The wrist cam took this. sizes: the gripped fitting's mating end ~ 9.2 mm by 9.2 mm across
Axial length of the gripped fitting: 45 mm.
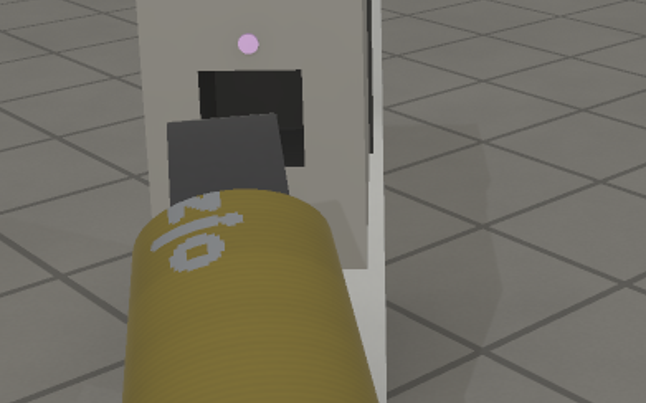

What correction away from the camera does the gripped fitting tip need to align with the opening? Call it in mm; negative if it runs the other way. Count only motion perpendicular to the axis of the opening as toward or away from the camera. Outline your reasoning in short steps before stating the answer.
Tip at (224, 158), opening at (252, 119)
Gap along the axis ≈ 16.8 mm
Pushed straight in, it lands at (244, 100)
Its miss has a component of 15.5 px nearer to the camera
Scale that way ≈ 9.47 px/mm
Offset = 15.5 / 9.47 = 1.6 mm
Answer: 1.6

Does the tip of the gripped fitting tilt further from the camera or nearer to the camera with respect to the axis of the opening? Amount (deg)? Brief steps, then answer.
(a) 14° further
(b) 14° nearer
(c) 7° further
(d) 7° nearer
Tip at (224, 158)
20 mm back along its center line: (241, 320)
If it were straight, that would be at (192, 252)
The difference has a component of 58.9 px further from the camera
At about 12.4 px/mm, that's 58.9 / 12.4 = 4.8 mm
Its tail end leans asin(4.8 / 20) = 14° that way, so its tip points nearer to the camera
Answer: b

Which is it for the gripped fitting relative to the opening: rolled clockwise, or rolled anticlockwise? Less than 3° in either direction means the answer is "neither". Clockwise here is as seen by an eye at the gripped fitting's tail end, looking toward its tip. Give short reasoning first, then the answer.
Across its tip, its midline runs from (173, 162) to (275, 153)
Matched to the opening, that would run from (173, 162) to (275, 153)
So it's rolled about 0°
Answer: neither

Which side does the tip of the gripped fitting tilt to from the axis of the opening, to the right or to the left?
left

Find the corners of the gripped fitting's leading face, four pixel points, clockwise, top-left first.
(169, 122), (273, 113), (276, 192), (177, 201)

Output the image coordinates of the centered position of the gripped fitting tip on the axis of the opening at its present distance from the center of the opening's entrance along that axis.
(234, 179)
